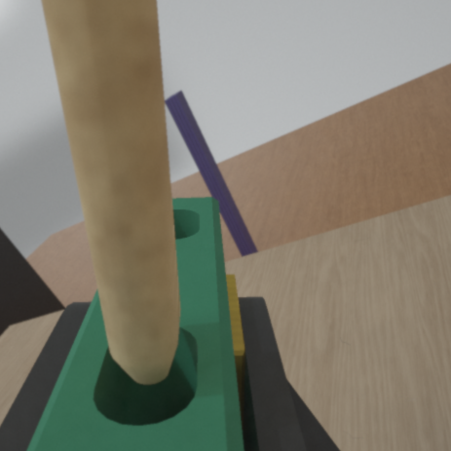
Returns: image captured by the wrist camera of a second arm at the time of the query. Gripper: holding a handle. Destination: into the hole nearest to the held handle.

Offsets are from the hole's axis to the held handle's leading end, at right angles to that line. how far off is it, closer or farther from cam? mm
farther, 1 mm
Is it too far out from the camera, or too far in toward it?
Too far out from the camera, 1 mm.
